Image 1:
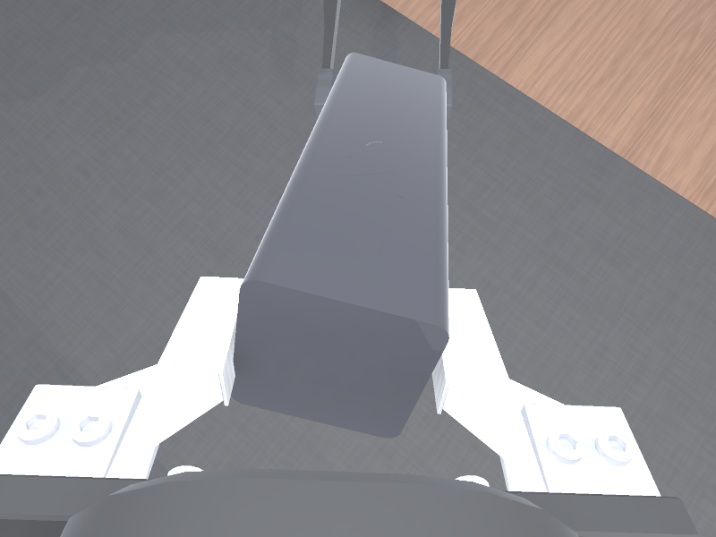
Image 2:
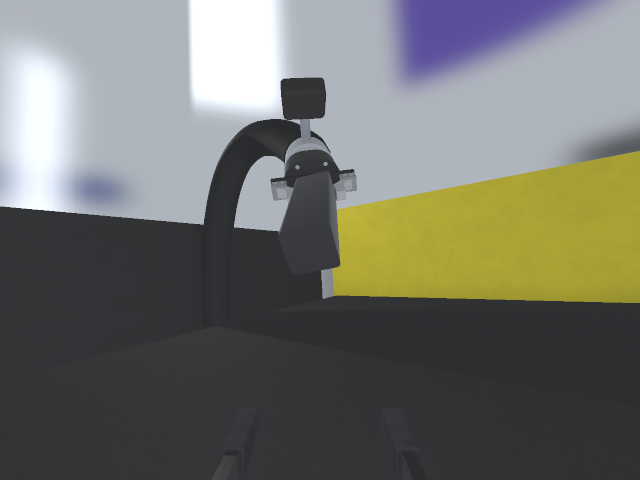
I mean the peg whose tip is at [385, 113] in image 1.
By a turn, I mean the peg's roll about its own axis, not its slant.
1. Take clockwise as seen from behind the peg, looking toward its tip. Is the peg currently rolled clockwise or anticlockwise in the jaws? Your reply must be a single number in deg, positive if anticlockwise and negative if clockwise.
-9
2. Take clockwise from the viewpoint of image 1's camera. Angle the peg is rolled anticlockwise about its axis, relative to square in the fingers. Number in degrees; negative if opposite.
-9
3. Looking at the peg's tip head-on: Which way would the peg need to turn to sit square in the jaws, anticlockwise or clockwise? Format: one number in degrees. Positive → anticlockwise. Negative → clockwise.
-9
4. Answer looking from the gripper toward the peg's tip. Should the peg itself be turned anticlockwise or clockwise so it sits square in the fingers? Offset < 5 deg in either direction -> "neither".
Anticlockwise
